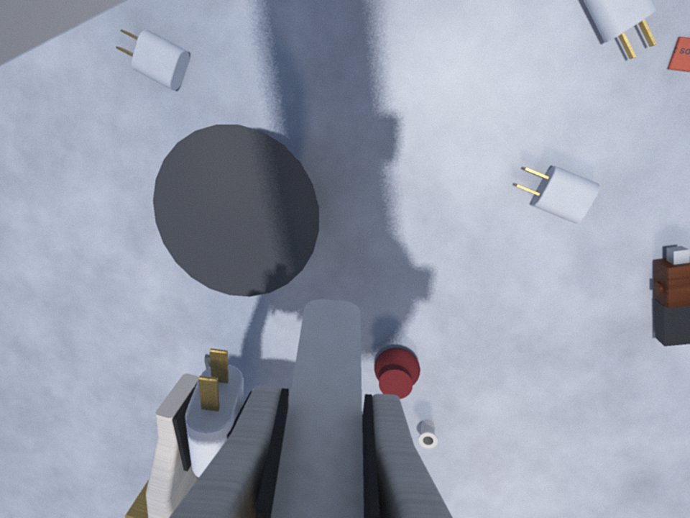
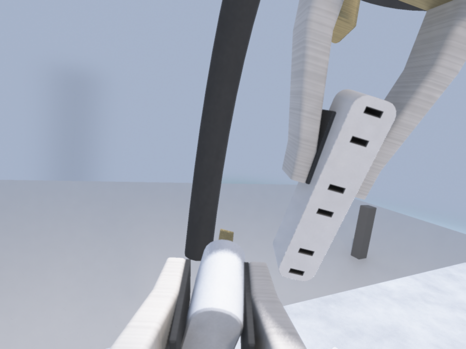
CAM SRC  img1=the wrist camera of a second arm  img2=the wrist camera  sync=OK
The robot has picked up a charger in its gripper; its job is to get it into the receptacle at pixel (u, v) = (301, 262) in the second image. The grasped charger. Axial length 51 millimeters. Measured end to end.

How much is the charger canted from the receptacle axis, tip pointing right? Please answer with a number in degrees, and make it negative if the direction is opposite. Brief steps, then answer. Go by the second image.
Tip at (223, 241)
50 mm back along its center line: (209, 339)
If it were straight, that would be at (221, 334)
The difference has a component of 12.7 px left
At about 3.1 px/mm, that's 12.7 / 3.1 = 4.1 mm
Its back end leans asin(4.1 / 50) = 5° that way, so its tip points right
So: 5

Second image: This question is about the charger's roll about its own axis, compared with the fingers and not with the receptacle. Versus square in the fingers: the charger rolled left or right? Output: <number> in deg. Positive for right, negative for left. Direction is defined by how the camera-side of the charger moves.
12

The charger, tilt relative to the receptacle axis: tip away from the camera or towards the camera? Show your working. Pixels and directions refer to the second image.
If it were straight, the charger would be seen about 35° from end-on
It's seen about 38° from end-on
Its back end leans 38 - 35 = 3° away from the camera, so its tip points towards the camera
So: towards

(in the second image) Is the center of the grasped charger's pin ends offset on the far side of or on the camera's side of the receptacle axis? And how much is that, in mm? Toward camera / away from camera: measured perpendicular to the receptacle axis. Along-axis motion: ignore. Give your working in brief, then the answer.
The second image: tip at (223, 241), receptacle at (301, 262)
The first image: tip at (213, 363), receptacle at (327, 366)
Let g be the gap along the axis, d the offset away from the second image's camera, and s the offset to the right in the second image
s ≈ -35.3 mm
In the second image it looks -18.9 mm out along the axis: 0.65 g + 0.75 d + 0.13 s = -18.9
In the first image it looks 1.8 mm out along the axis: 0.7 g - 0.63 d + 0.33 s = 1.8
Solving: g = 1.1 mm, d = -20.1 mm
So: 20.1 mm to the camera's side

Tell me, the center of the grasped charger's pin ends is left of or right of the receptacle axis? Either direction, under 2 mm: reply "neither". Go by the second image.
left

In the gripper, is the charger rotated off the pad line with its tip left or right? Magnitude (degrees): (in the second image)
4 degrees right
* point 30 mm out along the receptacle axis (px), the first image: (323, 421)
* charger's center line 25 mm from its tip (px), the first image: (216, 406)
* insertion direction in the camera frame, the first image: [0.07, -0.85, -0.52]
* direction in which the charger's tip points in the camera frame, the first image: [0.13, -0.81, -0.58]
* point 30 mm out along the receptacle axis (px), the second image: (318, 311)
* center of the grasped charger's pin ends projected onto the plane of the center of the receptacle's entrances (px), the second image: (223, 240)
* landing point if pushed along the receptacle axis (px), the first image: (213, 361)
